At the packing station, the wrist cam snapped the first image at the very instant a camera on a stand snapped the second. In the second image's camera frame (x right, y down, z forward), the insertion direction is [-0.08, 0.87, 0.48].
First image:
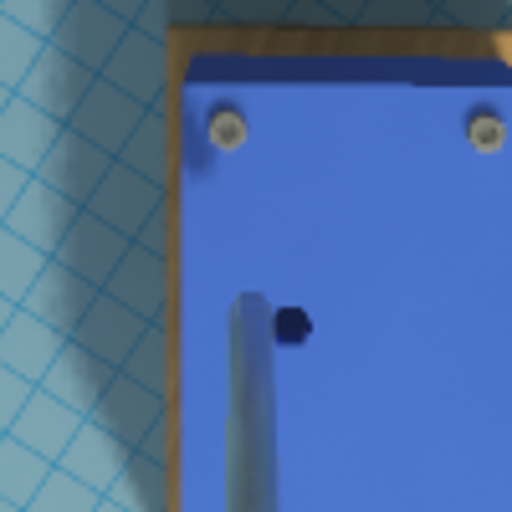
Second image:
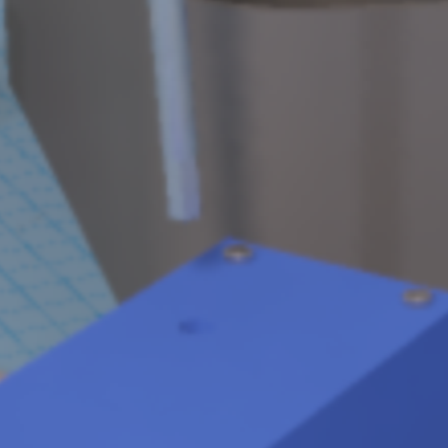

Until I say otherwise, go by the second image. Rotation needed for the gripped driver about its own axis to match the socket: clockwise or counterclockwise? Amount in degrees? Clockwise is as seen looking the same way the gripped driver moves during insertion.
Unclear from this view: probably between 19° clockwise and 11° counterclockwise. A closer look or another angle would help.
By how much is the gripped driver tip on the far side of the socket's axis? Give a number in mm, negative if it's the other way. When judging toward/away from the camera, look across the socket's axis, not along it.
7.2
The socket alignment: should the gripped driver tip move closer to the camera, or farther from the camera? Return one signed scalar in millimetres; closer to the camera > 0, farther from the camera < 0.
7.2
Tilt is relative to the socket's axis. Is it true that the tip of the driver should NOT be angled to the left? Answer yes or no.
no
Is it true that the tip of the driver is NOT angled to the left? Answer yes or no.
yes
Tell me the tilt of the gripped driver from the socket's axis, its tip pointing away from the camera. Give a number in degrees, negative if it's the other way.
5
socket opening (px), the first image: [290, 327]
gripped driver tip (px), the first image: [250, 308]
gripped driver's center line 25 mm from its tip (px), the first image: [251, 384]
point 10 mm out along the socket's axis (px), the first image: [291, 345]
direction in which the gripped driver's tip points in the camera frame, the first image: [0.01, -0.34, 0.94]
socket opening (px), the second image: [196, 326]
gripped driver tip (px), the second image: [185, 214]
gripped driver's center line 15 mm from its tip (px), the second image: [177, 121]
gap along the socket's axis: 14.6 mm
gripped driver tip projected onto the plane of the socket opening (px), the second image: [188, 306]
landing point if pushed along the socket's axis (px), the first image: [251, 282]
